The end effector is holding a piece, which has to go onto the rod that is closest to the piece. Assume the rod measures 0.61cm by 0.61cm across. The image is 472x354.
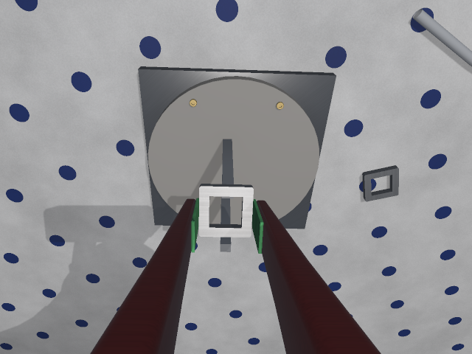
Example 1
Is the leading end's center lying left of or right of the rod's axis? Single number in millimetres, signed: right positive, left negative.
-1.2

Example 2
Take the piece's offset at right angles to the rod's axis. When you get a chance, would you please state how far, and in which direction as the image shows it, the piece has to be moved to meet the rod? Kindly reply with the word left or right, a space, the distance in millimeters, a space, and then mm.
right 1.2 mm

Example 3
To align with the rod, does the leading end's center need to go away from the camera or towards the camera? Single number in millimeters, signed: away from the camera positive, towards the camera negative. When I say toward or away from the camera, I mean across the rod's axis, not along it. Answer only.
-1.3

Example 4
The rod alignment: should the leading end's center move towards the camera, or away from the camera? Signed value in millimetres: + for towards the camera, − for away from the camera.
1.3

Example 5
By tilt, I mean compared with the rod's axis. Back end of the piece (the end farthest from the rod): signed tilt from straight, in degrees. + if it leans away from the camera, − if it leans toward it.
-17°
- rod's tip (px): (227, 193)
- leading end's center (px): (225, 209)
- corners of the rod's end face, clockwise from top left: (222, 188), (234, 188), (233, 198), (221, 198)

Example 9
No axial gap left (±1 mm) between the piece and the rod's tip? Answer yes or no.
no
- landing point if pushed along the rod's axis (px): (225, 195)
